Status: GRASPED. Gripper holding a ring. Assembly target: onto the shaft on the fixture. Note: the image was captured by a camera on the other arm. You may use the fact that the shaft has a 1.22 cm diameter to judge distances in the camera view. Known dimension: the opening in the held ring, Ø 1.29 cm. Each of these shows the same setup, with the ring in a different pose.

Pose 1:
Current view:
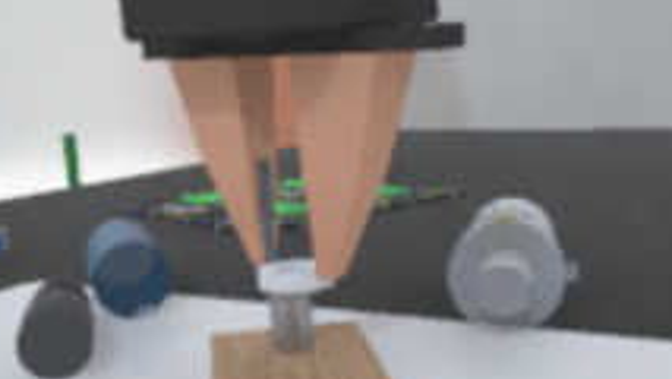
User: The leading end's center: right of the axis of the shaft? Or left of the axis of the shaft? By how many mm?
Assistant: 2.2 mm right
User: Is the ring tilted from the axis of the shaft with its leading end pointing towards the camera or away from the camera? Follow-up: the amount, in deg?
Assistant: 2° towards

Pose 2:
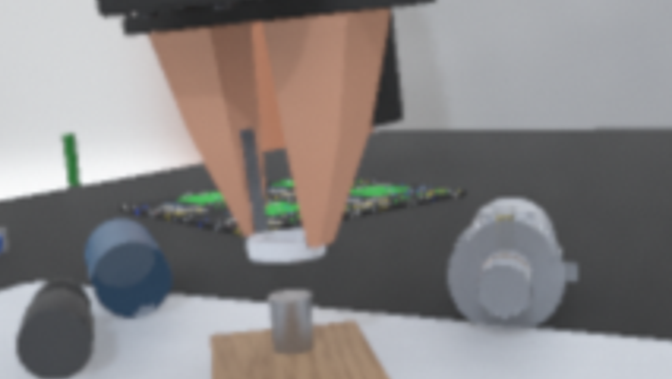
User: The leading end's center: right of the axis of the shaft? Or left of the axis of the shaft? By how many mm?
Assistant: 0.1 mm right
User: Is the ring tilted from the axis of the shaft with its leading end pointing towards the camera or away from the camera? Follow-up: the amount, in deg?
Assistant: 1° towards
